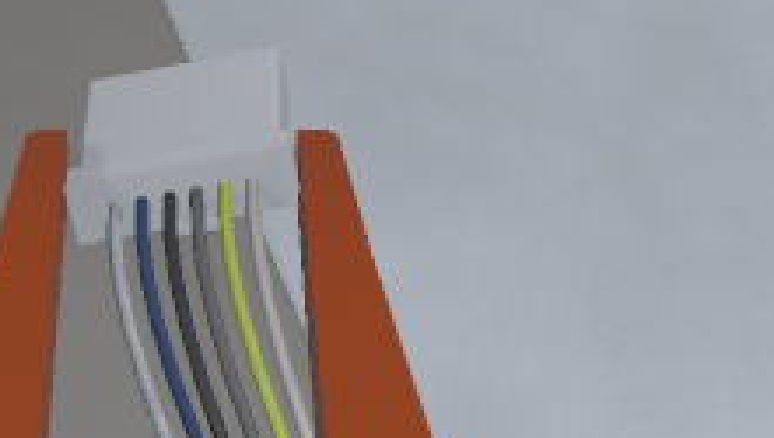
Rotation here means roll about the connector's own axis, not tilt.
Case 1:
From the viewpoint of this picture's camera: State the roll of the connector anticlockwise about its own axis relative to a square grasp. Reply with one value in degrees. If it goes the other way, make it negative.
13
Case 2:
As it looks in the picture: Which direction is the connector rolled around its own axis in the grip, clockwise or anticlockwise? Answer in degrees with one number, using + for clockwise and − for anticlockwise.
-13
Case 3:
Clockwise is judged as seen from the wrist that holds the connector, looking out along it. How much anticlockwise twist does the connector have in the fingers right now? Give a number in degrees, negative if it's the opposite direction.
13
